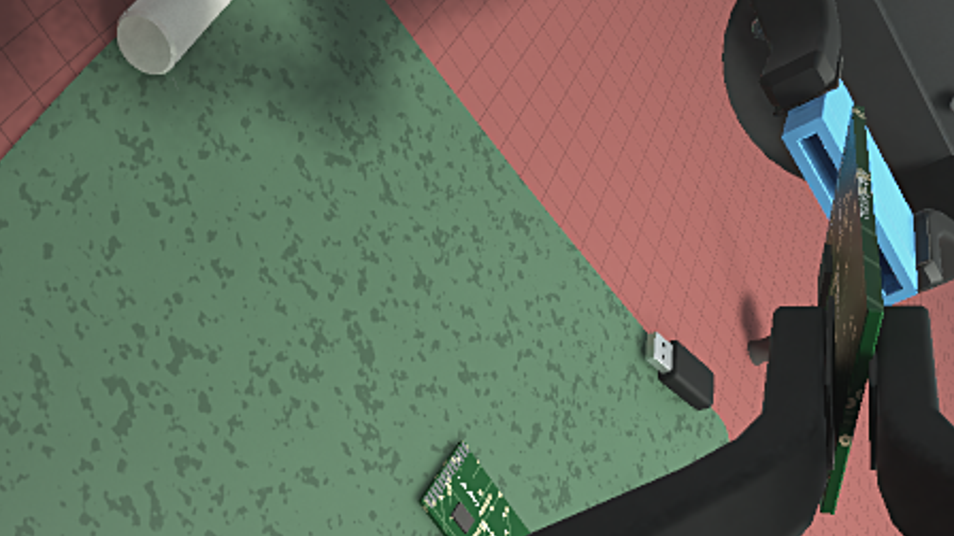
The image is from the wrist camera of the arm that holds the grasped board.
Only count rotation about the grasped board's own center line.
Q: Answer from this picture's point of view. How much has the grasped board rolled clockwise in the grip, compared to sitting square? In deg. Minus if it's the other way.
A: 11
